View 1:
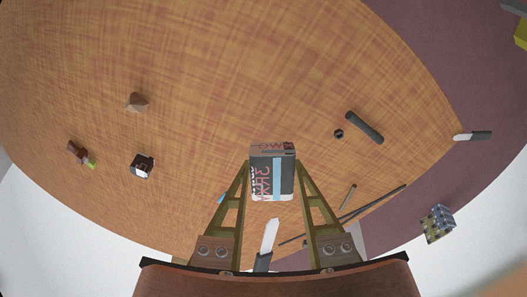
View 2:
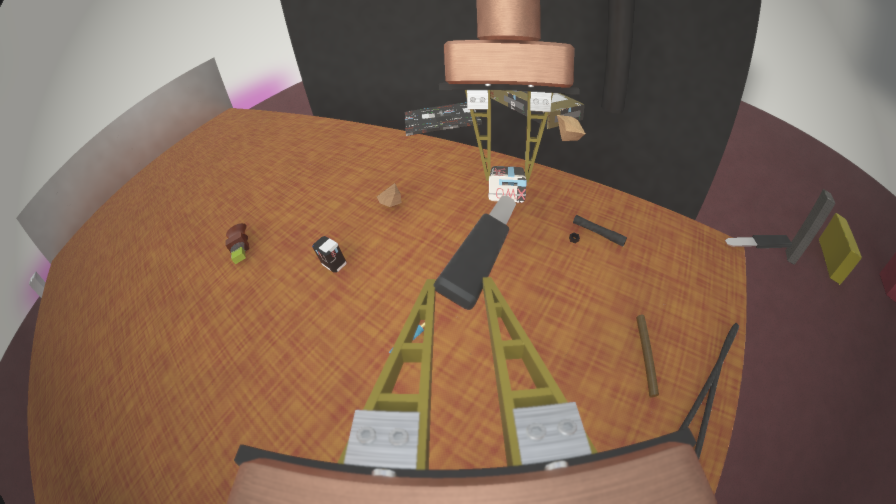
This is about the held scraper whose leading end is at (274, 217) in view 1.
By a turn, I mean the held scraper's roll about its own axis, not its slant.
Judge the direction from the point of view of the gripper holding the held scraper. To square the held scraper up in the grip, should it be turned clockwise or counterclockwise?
counterclockwise
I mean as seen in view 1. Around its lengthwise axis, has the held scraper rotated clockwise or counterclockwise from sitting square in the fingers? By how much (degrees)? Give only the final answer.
counterclockwise, 27°
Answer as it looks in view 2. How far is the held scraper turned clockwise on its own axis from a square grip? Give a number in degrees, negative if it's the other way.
27
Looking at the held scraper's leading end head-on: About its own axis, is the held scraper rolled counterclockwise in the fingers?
yes
